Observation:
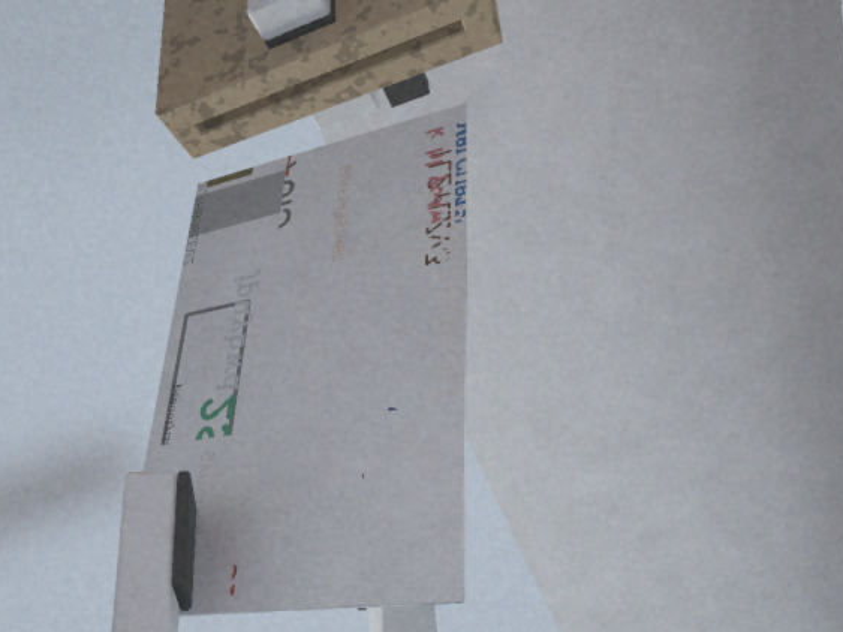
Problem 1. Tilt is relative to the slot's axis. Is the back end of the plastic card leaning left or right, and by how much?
Left, 6°
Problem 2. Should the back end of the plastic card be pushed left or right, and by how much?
Right, 6°
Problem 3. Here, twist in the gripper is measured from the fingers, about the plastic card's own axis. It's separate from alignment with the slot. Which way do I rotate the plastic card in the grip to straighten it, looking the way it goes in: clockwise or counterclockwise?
clockwise
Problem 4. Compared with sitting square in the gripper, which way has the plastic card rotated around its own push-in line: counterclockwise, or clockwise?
It has rotated counterclockwise, by 30 degrees.
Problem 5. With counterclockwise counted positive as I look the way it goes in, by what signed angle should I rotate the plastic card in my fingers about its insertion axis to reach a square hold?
-30°
